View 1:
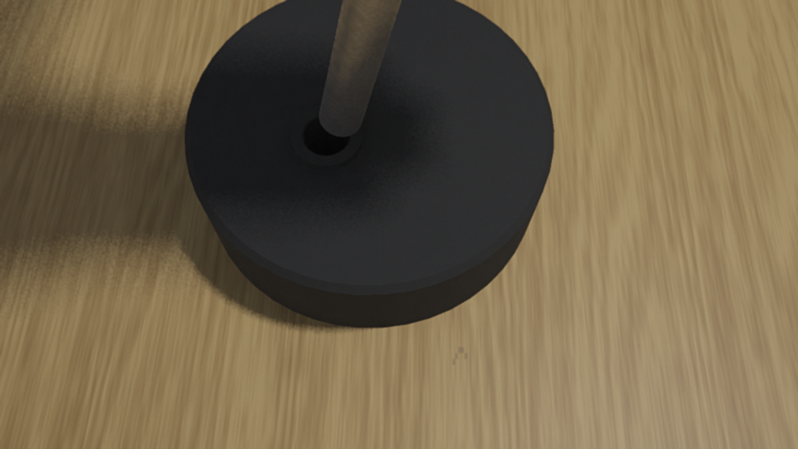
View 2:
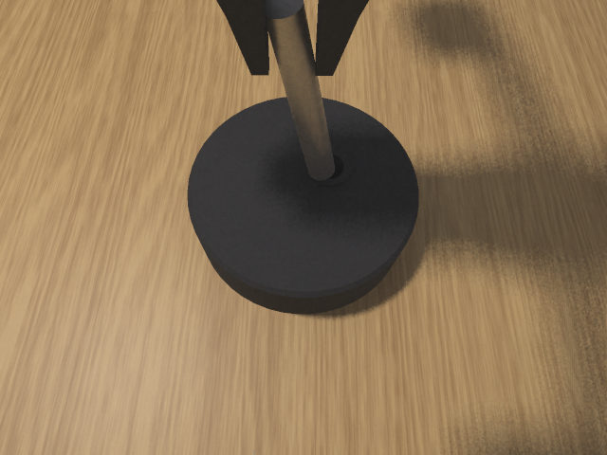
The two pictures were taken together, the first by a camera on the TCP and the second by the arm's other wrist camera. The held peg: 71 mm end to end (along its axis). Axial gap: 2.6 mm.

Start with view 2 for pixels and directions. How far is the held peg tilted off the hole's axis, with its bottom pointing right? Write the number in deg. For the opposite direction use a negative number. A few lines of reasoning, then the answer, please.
Bottom at [321, 169]
50 mm back along its center line: [298, 70]
If it were straight, that would be at [333, 74]
The difference has a component of 35.2 px left
At about 3.46 px/mm, that's 35.2 / 3.46 = 10.2 mm
Its top leans asin(10.2 / 50) = 12° that way, so its bottom points right
Final answer: 12
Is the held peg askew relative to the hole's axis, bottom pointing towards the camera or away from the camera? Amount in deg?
1° towards
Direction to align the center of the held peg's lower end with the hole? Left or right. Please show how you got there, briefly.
Bottom at [321, 169], hole at [329, 166]
Gap along the axis ≈ 2.6 mm
Pushed straight in, it lands at [321, 172]
Its miss has a component of 7.5 px left
Scale that way ≈ 2.5 px/mm
Offset = 7.5 / 2.5 = 3.0 mm
Final answer: right
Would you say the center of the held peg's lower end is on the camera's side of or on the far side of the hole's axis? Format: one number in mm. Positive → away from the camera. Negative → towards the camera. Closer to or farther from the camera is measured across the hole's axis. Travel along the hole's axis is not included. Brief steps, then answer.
View 2: bottom at [321, 169], hole at [329, 166]
View 1: bottom at [340, 117], hole at [326, 134]
Let g be the gap along the axis, d the offset away from view 2's camera, and s the offset to the right in view 2
s ≈ -3.0 mm
In view 2 it looks -1.7 mm out along the axis: 0.55 g + 0.83 d + 0.01 s = -1.7
In view 1 it looks 3.6 mm out along the axis: 0.55 g - 0.8 d + 0.25 s = 3.6
Solving: g = 2.5 mm, d = -3.7 mm
Final answer: -3.7
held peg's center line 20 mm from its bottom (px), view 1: [353, 69]
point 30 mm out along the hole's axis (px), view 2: [337, 117]
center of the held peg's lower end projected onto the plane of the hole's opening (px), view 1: [341, 123]
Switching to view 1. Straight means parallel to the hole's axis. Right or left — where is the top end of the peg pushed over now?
It is pushed over to the right.
